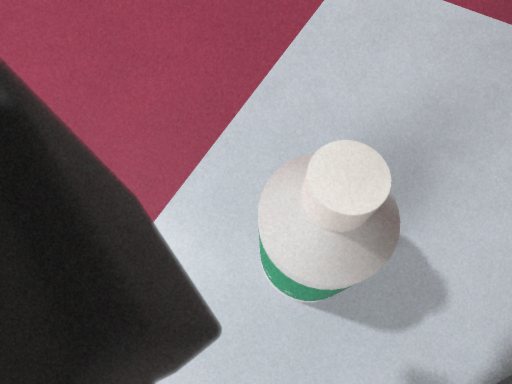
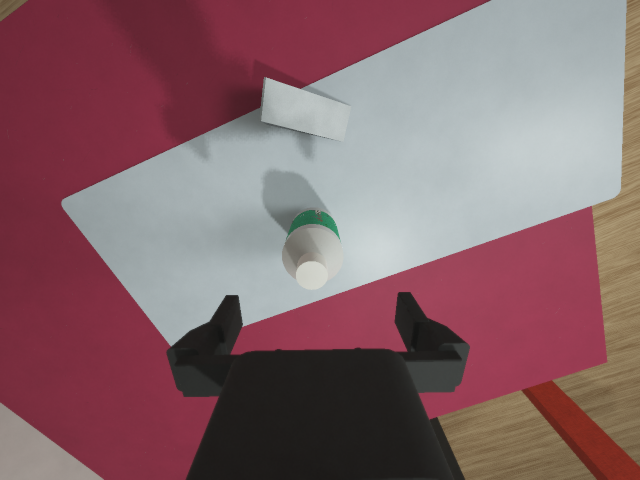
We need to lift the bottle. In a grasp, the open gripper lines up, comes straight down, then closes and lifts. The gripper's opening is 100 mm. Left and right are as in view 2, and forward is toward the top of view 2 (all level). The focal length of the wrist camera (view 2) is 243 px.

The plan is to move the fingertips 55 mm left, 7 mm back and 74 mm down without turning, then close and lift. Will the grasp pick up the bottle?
No.

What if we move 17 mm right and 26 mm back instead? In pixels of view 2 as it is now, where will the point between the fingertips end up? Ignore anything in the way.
(342, 341)

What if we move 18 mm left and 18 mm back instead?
(292, 331)
